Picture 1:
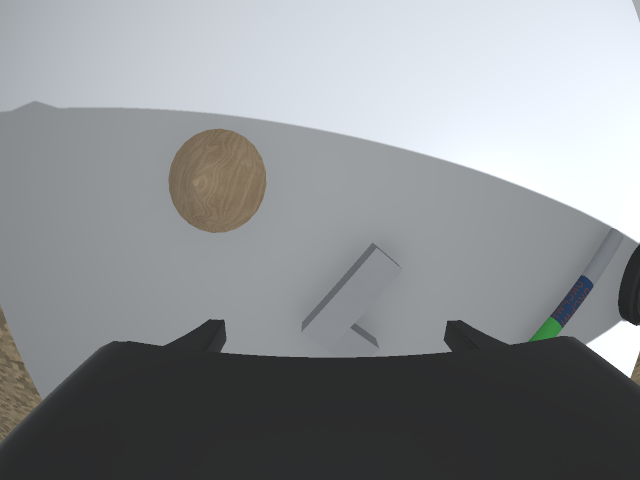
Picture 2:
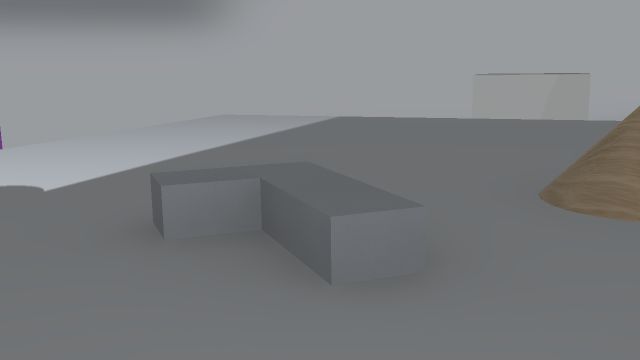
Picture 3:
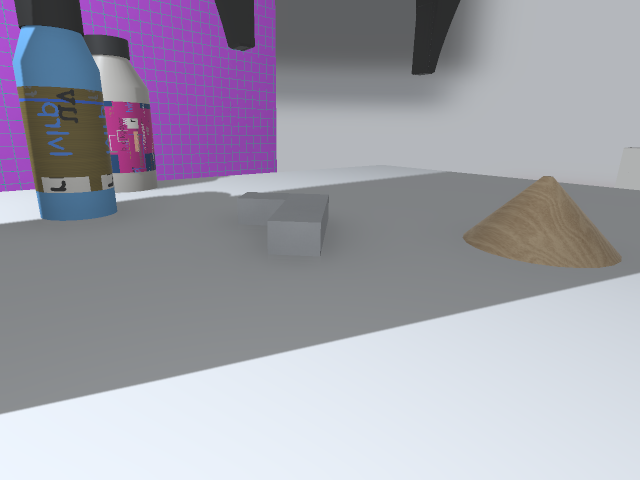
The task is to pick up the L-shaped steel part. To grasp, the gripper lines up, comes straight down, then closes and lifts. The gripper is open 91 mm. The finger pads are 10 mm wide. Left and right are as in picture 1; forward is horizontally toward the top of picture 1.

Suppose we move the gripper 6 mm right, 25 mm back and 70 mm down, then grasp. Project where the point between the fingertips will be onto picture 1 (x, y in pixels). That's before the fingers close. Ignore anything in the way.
(339, 315)

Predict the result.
It's held firmly, and lifts cleanly.
